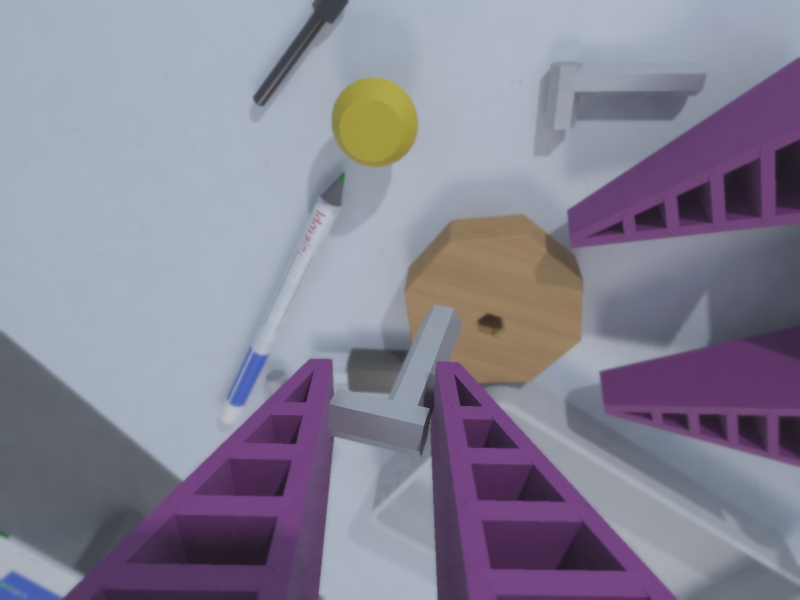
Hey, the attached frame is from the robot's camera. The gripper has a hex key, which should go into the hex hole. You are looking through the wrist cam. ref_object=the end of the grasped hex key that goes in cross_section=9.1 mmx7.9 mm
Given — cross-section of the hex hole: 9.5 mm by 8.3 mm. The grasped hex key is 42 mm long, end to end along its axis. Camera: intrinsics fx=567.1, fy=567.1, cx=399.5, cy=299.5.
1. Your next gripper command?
Swing the hex key's rear end 10° right, pivoting on its tip. Twist it 13° clockwise, as seen from its rear end. Shift the hex key 12.8 mm right and 36.7 mm to the far side. Then guide it straight in.
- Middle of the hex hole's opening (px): (489, 326)
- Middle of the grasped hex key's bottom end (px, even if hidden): (443, 319)
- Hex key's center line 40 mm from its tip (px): (397, 437)
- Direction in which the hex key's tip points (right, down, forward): [0.27, -0.50, 0.82]
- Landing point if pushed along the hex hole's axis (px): (450, 228)
